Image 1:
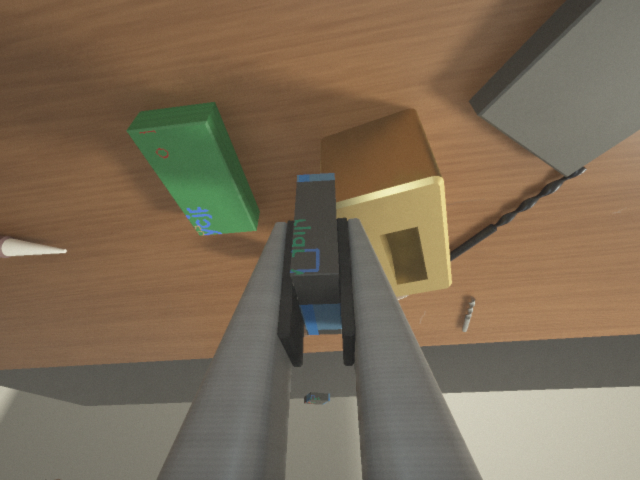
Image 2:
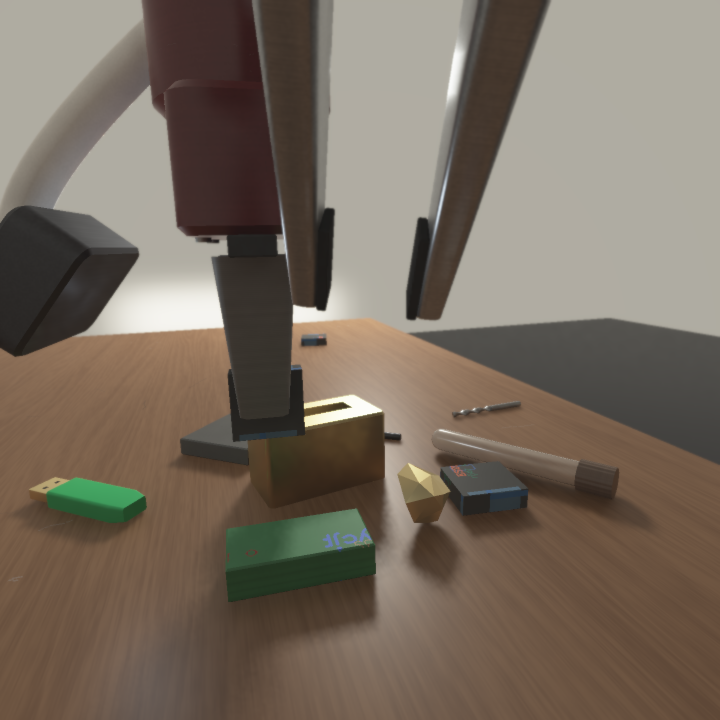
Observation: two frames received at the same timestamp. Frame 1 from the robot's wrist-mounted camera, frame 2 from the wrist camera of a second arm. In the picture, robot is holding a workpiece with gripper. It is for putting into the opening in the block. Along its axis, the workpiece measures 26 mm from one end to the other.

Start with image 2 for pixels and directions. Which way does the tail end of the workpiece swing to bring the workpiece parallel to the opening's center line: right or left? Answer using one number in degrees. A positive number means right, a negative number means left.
0
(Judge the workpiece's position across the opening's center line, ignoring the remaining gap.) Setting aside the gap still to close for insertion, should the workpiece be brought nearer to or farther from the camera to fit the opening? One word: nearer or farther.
farther
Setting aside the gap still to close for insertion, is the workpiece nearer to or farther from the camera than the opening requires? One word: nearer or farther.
nearer
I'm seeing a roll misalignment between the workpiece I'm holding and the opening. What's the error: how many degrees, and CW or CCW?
17° CW
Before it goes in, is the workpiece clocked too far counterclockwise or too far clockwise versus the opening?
clockwise
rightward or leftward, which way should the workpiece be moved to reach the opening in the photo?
rightward
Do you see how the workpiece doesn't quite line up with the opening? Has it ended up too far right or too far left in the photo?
It's ended up too far left.
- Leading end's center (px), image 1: (320, 215)
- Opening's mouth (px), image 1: (406, 259)
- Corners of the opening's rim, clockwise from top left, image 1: (379, 235), (417, 226), (428, 279), (397, 284)
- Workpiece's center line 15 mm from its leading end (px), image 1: (320, 263)
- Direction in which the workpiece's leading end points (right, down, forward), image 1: [0.00, -0.78, 0.62]
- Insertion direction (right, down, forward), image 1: [0.00, -0.78, 0.62]
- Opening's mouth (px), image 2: (318, 409)
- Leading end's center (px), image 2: (269, 434)
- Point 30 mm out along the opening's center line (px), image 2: (315, 344)
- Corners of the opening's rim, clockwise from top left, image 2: (283, 412), (342, 401), (353, 407), (291, 419)
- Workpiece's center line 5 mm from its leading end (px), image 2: (268, 422)
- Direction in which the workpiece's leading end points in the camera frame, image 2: [0.02, 0.98, 0.22]
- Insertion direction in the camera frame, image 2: [0.02, 0.98, 0.22]
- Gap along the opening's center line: 0 mm
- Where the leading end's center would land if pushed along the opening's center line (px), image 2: (269, 435)
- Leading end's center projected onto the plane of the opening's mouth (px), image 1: (320, 214)
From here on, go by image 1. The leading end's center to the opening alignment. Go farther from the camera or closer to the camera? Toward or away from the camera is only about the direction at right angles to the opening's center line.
Farther
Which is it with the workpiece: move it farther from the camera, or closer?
Move it farther from the camera, 25 mm.
